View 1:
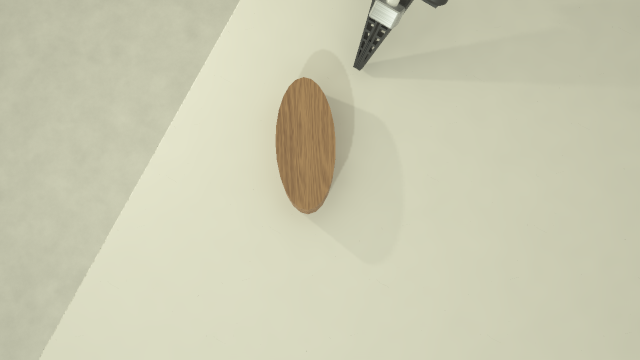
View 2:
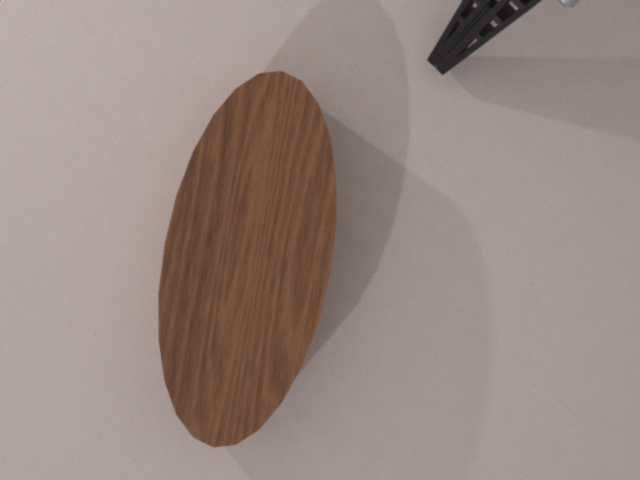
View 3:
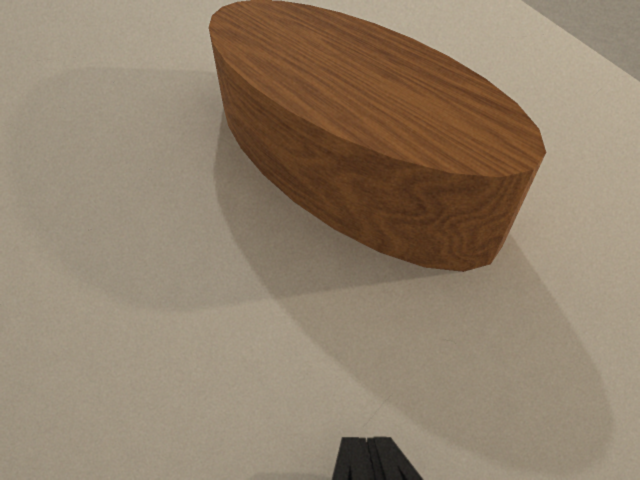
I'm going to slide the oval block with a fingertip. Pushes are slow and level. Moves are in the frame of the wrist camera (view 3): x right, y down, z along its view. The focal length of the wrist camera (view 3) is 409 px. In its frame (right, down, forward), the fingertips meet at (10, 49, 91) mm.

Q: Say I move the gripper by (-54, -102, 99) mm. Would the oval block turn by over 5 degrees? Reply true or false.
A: false

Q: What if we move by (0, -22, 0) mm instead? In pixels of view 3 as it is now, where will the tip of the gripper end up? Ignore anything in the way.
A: (366, 360)
